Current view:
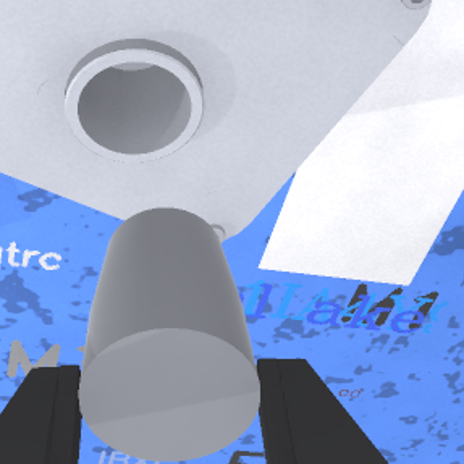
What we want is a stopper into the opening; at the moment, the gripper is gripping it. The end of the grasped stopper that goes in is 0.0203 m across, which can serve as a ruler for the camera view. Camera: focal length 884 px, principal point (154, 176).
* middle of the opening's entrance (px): (134, 110)
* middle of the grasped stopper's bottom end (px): (164, 256)
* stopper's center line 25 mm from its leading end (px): (168, 377)
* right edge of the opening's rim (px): (191, 106)
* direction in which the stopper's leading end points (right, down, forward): [-0.01, -0.51, 0.86]
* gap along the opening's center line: 39.8 mm
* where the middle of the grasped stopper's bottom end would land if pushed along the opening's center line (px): (153, 97)
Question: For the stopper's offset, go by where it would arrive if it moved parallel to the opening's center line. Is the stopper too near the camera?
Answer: Yes
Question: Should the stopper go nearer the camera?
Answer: No
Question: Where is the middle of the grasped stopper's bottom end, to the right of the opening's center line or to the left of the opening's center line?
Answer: right
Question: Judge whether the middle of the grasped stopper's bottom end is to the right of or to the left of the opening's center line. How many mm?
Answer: right, 3.5 mm
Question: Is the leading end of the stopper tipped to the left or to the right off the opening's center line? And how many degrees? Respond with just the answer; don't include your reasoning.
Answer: right, 1.3°
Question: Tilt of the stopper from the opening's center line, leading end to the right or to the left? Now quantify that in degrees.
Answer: right, 1.3°
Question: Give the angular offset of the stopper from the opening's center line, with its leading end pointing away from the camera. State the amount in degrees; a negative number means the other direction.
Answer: 9.8
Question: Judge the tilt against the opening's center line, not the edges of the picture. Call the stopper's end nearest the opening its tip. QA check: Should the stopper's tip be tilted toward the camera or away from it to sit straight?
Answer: The tip should be tilted 9.8° toward the camera.
